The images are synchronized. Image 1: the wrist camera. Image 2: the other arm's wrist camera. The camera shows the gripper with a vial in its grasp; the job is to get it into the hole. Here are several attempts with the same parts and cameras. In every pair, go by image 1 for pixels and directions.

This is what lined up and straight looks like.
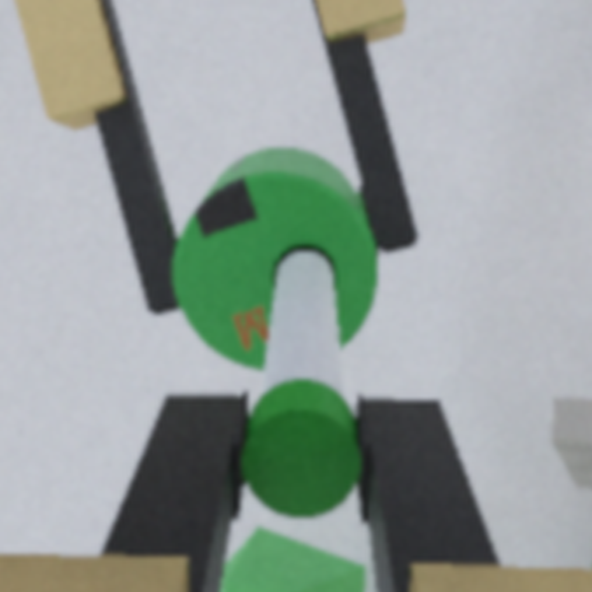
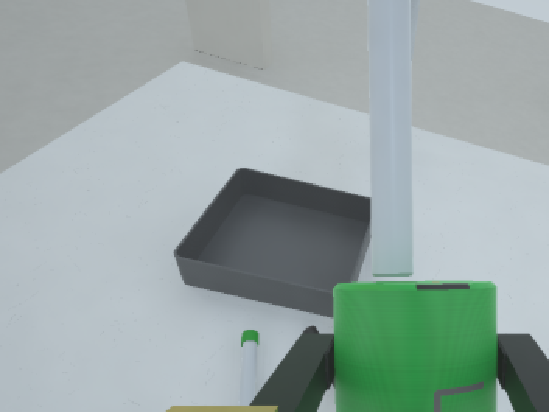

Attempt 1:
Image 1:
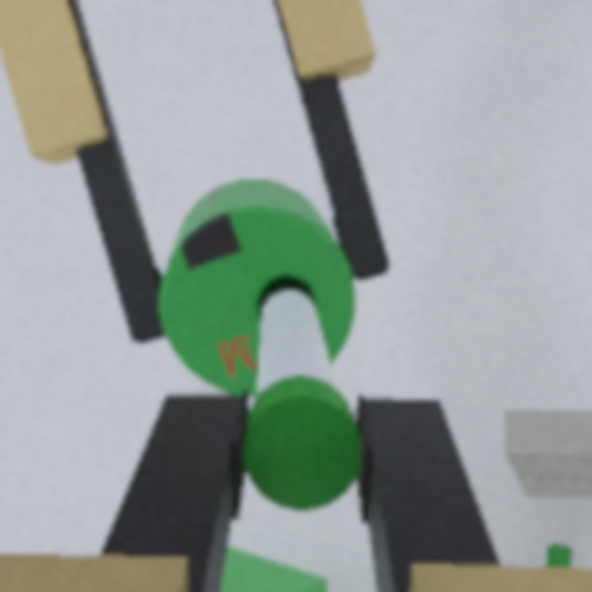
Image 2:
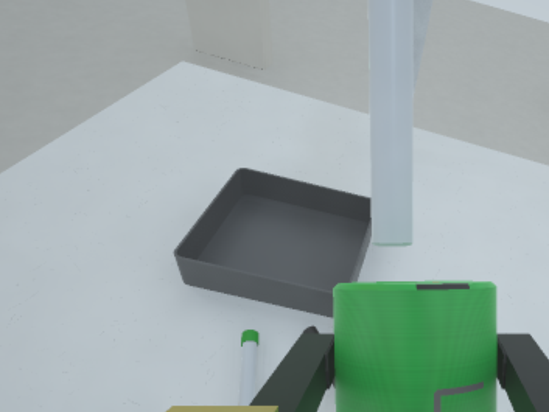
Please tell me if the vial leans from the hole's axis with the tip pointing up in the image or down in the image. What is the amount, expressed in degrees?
down, 5°

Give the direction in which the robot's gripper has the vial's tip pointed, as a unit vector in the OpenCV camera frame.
[-0.01, -0.15, 0.99]

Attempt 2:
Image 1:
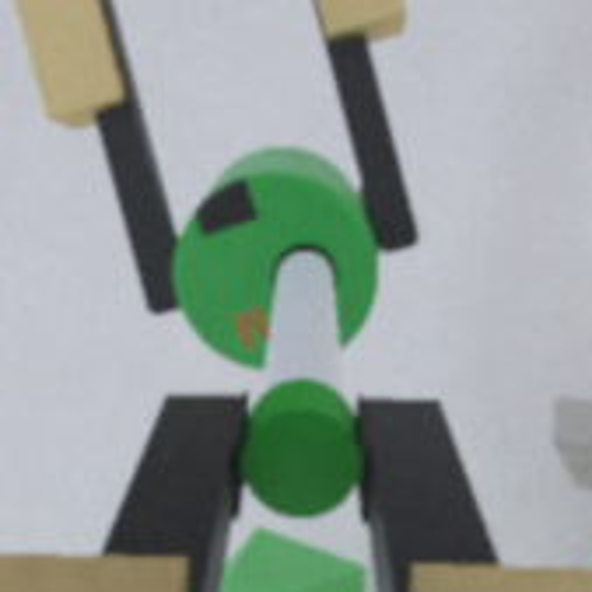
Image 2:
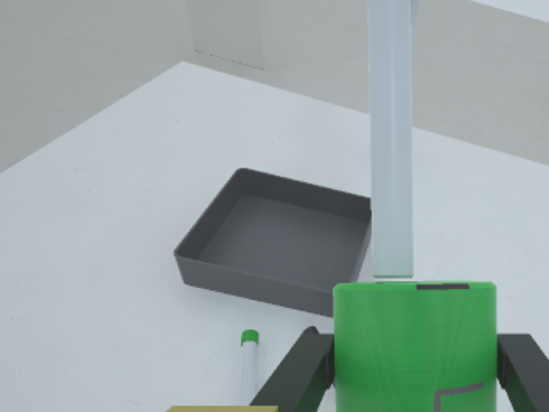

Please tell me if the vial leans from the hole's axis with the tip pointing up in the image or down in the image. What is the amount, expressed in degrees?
0°

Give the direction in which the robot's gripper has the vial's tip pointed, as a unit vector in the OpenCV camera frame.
[0.03, -0.26, 0.97]
